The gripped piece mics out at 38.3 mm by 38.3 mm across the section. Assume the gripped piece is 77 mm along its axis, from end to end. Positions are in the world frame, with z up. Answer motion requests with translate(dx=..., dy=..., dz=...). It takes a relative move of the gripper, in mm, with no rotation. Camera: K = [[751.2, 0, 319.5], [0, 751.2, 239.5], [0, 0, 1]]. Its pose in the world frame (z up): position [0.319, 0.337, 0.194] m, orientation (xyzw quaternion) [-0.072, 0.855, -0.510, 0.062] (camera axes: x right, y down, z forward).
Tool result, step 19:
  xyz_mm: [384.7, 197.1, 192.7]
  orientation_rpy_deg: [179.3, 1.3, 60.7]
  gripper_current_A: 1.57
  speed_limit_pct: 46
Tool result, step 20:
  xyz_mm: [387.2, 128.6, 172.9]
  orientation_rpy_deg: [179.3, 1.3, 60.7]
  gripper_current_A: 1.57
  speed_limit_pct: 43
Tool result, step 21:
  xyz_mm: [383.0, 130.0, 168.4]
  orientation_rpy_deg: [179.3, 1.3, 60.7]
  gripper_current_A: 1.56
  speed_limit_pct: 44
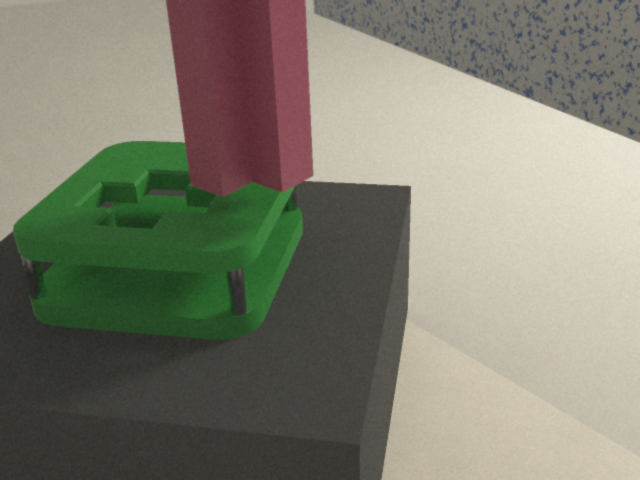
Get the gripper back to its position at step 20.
translate(dx=4.2, dy=-1.4, dz=4.5)
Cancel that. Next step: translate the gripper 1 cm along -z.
translate(dx=0.0, dy=0.0, dz=-10.0)
